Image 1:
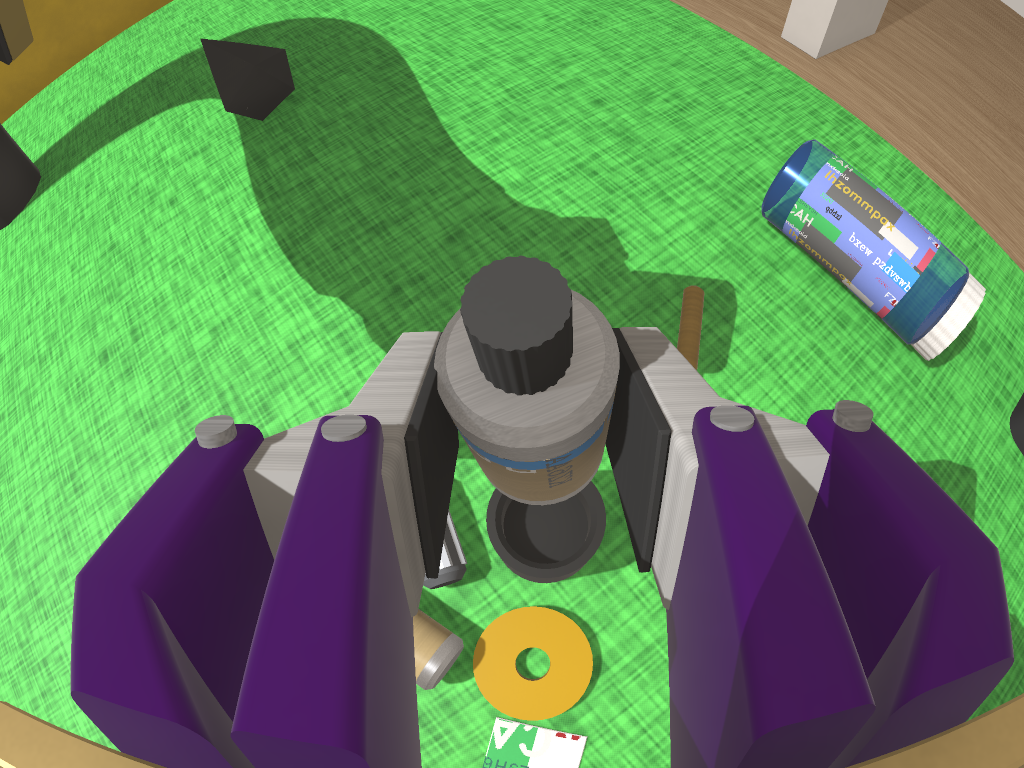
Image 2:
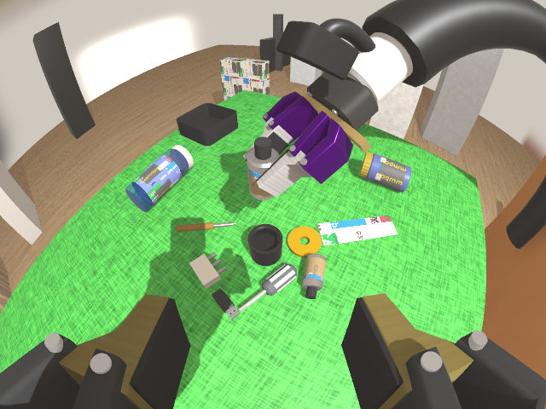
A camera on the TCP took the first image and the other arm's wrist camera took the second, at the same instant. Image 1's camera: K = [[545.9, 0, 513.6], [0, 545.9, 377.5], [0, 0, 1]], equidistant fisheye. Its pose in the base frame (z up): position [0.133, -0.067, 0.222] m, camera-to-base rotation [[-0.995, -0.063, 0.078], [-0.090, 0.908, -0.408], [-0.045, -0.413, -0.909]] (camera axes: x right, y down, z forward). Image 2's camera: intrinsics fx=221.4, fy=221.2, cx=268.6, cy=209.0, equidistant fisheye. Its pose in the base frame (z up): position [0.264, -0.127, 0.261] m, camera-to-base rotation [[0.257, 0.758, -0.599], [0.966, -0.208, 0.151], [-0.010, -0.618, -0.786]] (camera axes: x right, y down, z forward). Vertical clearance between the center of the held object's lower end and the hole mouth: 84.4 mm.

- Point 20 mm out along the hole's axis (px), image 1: [546, 507]

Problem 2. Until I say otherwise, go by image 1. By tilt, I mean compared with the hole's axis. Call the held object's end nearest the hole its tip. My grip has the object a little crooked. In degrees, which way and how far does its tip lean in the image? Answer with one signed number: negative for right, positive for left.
-2.9°

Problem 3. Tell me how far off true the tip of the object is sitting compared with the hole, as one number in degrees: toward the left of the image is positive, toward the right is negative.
-2.9°
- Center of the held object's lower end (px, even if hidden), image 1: [540, 445]
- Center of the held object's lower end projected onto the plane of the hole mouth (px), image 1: [540, 518]
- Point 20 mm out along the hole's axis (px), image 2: [264, 229]

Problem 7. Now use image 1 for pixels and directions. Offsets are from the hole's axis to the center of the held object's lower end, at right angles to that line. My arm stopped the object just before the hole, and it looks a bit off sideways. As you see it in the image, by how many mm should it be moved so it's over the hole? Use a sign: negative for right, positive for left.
-1.9 mm

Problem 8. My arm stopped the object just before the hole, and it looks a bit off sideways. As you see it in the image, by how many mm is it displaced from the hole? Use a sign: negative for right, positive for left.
+1.9 mm
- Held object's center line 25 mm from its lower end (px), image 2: [263, 169]
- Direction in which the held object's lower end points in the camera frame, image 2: [-0.01, 0.58, 0.81]
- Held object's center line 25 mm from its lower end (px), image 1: [532, 398]
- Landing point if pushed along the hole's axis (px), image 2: [265, 239]
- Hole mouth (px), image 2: [265, 238]
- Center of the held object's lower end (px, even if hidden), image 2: [263, 190]
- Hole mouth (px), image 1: [546, 518]
